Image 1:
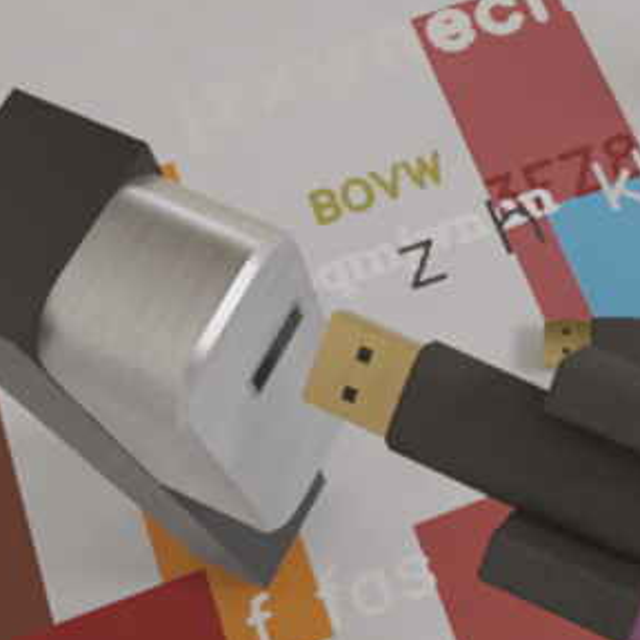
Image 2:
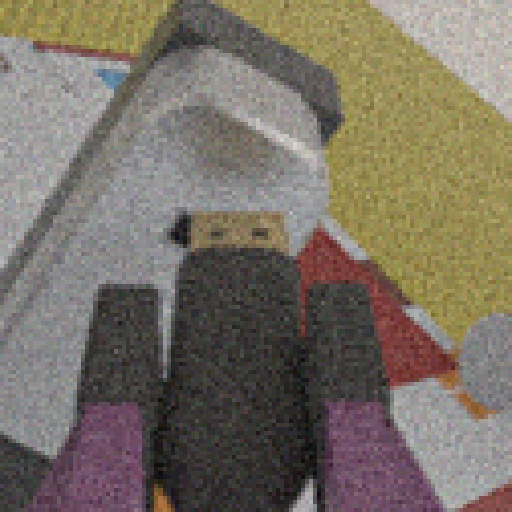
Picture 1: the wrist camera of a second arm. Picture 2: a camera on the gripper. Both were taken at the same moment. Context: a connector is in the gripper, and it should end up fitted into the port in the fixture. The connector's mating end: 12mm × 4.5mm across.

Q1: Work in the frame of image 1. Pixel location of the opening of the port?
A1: (277, 348)

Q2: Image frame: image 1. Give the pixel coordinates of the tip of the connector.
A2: (322, 353)

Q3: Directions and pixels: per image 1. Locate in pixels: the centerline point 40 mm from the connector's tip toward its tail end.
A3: (617, 489)

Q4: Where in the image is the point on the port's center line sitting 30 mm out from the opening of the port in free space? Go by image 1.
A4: (481, 438)

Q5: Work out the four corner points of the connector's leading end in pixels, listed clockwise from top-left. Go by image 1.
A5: (332, 310), (344, 307), (313, 394), (299, 400)

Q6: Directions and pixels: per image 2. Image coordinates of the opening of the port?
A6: (211, 245)

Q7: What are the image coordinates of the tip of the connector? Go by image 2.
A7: (240, 226)

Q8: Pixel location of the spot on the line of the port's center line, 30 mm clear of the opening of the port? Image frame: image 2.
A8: (207, 374)

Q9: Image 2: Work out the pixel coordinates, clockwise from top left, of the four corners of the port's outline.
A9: (183, 211), (258, 253), (240, 277), (165, 237)

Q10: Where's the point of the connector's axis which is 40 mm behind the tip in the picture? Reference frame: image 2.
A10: (233, 432)

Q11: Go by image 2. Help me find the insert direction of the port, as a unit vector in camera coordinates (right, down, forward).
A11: [0.00, -0.39, 0.92]

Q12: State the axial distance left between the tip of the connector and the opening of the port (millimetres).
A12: 8.8 mm

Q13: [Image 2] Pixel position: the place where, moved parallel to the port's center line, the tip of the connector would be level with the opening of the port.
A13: (239, 195)

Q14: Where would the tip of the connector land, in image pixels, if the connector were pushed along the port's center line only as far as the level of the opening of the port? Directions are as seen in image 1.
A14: (260, 326)

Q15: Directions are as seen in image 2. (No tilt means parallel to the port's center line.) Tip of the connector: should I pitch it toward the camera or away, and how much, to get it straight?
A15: Away, 2°

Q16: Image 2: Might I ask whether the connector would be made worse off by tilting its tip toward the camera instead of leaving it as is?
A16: Yes

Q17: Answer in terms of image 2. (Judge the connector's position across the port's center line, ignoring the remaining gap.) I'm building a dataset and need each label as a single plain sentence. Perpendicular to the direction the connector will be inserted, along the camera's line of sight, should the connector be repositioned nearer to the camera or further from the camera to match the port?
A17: It should be repositioned further from the camera.

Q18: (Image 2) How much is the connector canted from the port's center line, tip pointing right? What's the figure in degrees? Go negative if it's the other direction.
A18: 1

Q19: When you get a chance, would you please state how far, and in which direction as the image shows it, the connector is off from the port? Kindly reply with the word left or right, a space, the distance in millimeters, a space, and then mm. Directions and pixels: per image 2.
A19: right 3.7 mm

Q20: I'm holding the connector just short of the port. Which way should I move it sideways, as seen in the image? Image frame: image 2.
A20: Left.

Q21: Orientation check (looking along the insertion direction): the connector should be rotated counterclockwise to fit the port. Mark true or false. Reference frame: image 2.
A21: False

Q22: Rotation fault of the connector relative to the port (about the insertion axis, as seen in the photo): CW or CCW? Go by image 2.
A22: CCW

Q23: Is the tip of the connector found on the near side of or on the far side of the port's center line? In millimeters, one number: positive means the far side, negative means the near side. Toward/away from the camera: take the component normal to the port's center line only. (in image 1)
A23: -8.5

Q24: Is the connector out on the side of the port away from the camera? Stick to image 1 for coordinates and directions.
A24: No

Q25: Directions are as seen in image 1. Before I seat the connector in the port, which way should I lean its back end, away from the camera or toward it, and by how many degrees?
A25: Toward the camera, by 2 degrees.

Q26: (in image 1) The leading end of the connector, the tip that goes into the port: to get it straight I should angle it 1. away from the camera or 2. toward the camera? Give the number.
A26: 1
